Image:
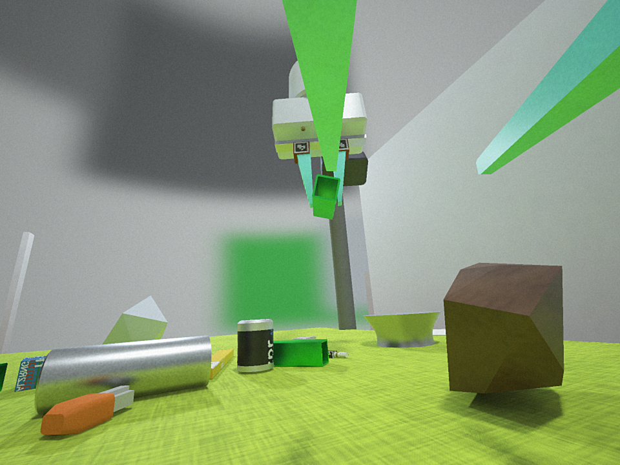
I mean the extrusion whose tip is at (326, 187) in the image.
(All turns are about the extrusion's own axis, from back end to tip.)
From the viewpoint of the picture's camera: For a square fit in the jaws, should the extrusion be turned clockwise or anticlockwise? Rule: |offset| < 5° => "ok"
anticlockwise
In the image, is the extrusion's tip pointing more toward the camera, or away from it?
toward
